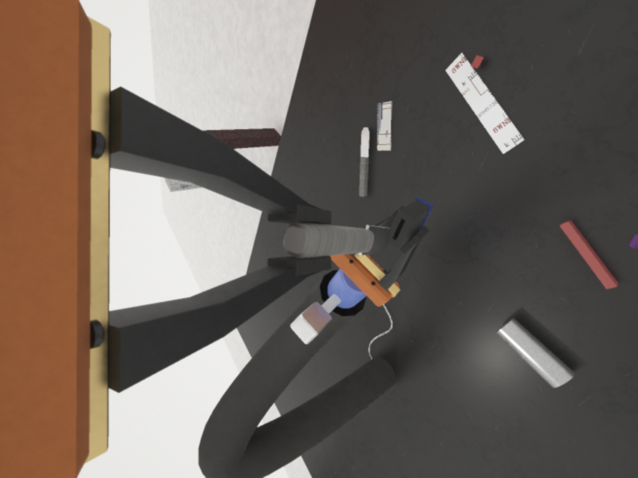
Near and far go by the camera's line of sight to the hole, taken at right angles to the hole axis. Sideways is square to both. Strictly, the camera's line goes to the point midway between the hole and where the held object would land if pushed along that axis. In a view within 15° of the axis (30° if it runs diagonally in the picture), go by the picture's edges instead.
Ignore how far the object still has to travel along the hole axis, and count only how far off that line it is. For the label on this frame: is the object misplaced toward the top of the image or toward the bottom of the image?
Bottom
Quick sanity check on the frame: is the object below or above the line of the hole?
Below
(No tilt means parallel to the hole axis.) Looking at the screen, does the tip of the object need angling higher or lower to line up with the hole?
Higher
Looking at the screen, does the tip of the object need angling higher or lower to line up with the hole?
Higher
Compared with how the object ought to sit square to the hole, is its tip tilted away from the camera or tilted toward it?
Away from the camera
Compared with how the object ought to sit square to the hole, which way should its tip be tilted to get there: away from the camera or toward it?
Toward it
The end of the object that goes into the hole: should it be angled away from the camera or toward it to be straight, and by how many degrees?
Toward the camera, 23°
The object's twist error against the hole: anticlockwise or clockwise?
The twist error is anticlockwise.
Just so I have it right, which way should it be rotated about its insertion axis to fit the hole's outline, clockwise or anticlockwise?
Clockwise
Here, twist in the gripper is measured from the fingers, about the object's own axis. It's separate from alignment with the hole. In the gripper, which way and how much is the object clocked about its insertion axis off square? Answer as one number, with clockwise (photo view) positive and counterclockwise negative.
16°
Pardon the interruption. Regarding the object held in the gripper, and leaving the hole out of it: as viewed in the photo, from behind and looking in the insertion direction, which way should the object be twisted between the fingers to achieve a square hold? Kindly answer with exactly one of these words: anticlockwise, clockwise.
anticlockwise
